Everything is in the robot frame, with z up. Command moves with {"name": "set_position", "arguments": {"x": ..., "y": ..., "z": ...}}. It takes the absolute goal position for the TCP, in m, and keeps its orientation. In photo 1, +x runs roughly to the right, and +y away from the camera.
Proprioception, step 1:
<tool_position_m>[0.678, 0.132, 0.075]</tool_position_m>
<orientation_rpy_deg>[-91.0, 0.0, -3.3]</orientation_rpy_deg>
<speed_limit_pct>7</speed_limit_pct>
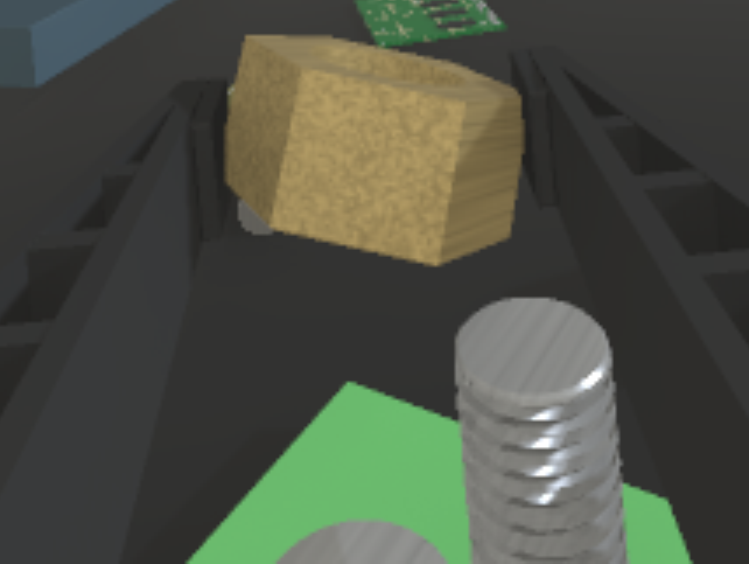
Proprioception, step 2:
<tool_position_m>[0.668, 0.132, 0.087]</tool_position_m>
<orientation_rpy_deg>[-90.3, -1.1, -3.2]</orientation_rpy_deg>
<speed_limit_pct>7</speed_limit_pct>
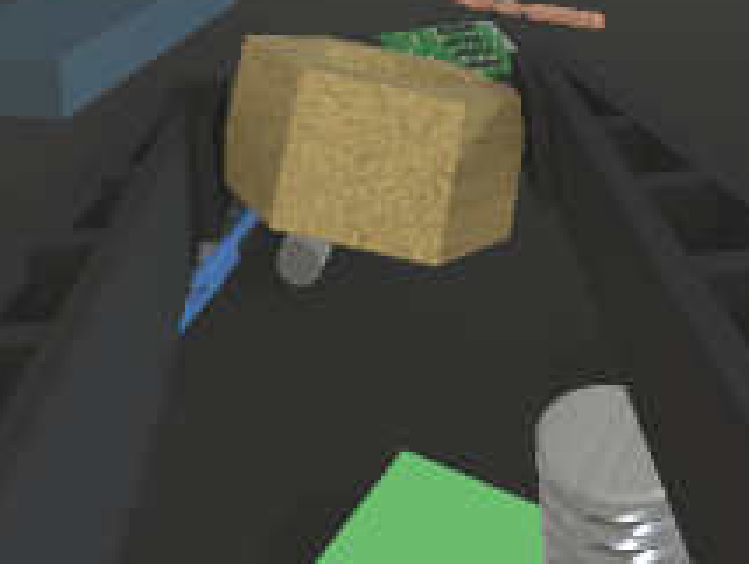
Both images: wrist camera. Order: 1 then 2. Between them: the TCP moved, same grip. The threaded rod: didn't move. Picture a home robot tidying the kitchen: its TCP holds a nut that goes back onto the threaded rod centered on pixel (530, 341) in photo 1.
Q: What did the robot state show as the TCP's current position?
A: [0.668, 0.132, 0.087]
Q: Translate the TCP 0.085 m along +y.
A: {"name": "set_position", "arguments": {"x": 0.668, "y": 0.217, "z": 0.087}}
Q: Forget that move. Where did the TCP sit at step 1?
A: [0.678, 0.132, 0.075]
